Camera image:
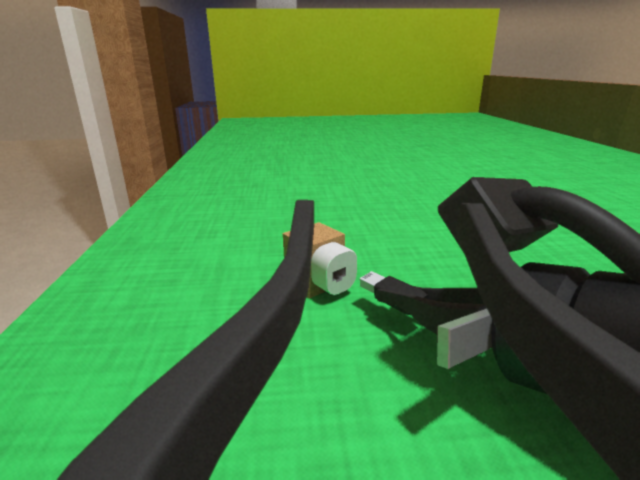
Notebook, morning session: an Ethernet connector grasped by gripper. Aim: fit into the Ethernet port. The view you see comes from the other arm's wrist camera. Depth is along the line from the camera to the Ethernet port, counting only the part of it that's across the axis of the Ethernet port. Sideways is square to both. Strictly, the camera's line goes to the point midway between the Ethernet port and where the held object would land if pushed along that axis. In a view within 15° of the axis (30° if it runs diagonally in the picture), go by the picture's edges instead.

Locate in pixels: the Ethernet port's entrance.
(339, 274)
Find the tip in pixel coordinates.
(365, 278)
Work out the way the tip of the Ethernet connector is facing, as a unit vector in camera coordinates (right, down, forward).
[-0.64, -0.28, 0.72]
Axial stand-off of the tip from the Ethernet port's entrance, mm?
12.6 mm
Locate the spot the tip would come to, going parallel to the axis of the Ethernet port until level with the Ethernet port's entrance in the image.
(353, 271)
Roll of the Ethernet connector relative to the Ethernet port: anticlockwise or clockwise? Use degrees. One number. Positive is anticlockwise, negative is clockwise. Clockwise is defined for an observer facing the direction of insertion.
+7
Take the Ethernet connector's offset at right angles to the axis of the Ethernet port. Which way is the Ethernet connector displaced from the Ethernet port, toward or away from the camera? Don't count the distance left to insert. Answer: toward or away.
away
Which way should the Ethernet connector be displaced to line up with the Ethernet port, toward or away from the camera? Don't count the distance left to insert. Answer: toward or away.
toward
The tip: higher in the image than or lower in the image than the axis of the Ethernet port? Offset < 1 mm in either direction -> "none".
Higher
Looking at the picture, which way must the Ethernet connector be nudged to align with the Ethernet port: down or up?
Down
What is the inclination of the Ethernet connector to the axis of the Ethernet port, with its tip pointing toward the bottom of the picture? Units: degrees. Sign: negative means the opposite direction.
+2
